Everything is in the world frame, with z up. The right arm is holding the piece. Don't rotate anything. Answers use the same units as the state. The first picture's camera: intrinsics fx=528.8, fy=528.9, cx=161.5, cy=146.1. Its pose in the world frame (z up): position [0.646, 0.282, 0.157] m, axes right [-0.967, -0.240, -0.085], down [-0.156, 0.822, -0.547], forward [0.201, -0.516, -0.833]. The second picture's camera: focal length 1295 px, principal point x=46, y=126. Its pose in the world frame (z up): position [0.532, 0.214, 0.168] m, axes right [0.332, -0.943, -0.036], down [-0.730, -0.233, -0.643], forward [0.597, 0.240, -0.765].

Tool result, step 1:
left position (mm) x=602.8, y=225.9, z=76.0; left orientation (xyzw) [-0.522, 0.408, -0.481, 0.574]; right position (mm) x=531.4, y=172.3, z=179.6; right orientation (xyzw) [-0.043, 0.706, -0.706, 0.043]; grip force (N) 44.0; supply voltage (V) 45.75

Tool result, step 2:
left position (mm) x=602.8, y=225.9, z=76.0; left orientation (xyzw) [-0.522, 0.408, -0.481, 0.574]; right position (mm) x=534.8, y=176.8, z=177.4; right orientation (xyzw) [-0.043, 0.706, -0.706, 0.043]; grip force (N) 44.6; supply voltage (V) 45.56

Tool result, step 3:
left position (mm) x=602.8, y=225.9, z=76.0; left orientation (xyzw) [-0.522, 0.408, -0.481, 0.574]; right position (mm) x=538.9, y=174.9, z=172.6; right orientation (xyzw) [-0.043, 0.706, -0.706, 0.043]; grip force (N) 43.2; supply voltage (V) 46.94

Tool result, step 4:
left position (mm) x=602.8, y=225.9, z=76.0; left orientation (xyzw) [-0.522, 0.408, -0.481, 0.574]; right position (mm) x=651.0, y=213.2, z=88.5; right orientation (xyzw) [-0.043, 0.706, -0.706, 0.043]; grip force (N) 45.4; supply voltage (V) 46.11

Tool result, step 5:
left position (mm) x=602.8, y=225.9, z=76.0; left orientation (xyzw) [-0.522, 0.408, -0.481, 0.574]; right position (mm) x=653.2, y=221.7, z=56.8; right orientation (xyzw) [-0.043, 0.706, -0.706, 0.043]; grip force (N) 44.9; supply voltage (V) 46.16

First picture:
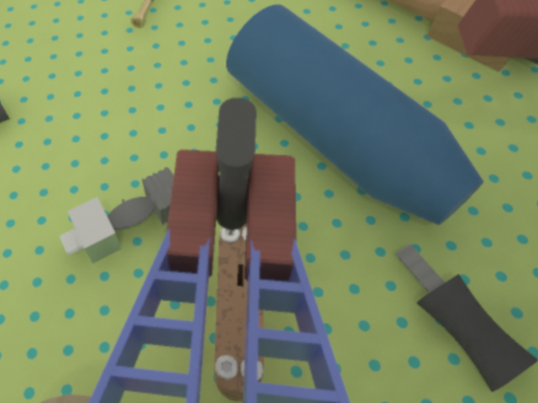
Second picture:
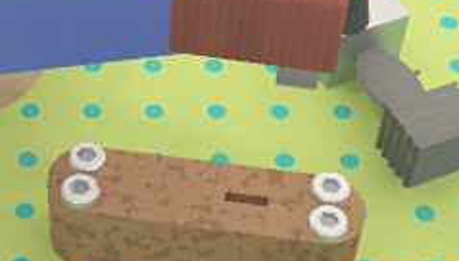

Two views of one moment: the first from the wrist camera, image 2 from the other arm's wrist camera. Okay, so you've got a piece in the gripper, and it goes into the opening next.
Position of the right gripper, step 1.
x=531.4, y=172.3, z=179.6
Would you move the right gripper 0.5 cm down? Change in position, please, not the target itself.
x=0.0, y=0.0, z=-5.0
